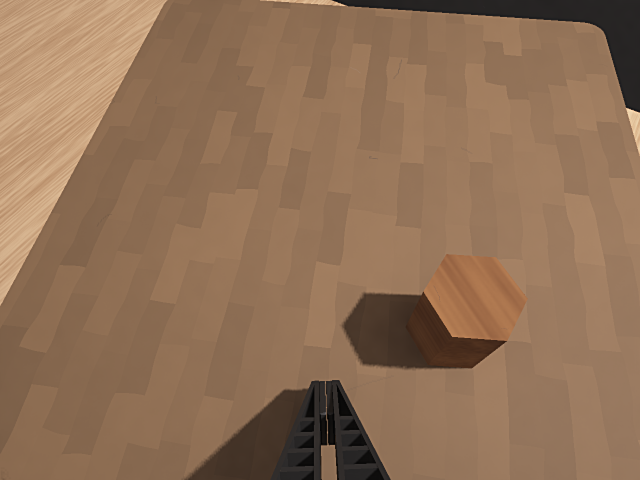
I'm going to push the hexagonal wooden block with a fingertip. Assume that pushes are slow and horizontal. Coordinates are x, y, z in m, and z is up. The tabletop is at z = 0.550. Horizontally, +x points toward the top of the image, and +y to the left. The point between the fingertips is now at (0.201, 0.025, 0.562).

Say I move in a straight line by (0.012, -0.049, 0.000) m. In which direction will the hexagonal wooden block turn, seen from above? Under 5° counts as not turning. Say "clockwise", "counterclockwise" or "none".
counterclockwise

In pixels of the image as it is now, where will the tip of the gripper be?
(453, 362)

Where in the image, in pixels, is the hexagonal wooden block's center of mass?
(459, 314)

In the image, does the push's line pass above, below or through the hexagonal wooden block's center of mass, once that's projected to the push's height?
Below it
